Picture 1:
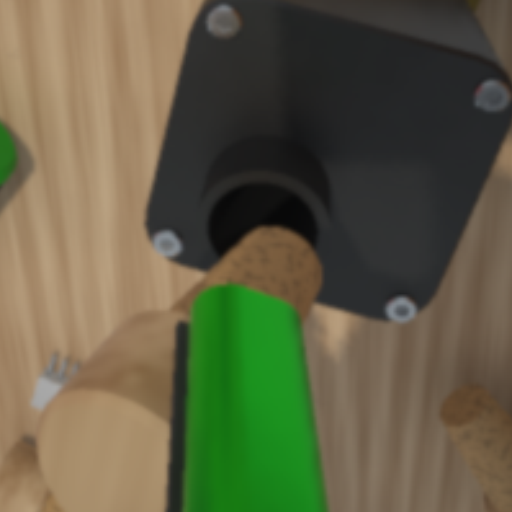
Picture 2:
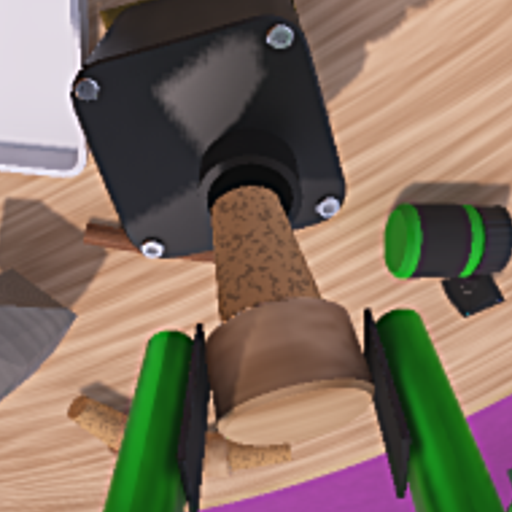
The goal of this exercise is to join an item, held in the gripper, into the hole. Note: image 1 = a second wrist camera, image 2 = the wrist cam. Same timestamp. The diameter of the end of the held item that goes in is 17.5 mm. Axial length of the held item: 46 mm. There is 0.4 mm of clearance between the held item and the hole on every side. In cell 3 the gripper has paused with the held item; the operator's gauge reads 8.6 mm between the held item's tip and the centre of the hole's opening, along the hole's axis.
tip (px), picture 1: (279, 266)
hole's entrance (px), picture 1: (262, 231)
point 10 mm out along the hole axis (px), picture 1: (257, 266)
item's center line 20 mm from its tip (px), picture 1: (224, 345)
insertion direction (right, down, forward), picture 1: [0.13, -0.40, 0.91]
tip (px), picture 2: (245, 209)
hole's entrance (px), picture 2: (250, 200)
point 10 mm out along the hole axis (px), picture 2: (251, 226)
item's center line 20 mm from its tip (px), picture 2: (266, 291)
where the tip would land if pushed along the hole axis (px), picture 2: (244, 187)
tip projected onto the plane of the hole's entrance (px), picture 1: (282, 236)

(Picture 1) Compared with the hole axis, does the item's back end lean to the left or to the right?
left

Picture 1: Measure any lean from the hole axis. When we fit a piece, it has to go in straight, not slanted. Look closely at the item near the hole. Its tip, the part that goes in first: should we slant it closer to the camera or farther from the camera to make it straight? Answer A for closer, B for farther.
B

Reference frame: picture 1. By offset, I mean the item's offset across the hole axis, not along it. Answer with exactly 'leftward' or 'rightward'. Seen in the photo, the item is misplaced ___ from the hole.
rightward

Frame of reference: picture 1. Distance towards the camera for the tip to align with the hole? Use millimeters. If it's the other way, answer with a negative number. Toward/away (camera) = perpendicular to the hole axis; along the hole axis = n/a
+0.4

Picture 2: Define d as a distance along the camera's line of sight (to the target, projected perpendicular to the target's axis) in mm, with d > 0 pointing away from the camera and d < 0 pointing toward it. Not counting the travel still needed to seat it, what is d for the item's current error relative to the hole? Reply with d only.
-3.2

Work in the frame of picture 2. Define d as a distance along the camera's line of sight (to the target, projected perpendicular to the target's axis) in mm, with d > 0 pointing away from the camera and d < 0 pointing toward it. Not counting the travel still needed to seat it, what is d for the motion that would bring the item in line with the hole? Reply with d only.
3.2
